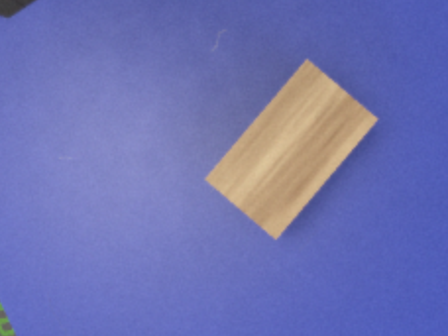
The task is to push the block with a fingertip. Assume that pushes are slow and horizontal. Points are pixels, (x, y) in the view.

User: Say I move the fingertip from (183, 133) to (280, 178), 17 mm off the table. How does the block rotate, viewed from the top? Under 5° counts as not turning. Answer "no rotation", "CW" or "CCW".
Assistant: CCW
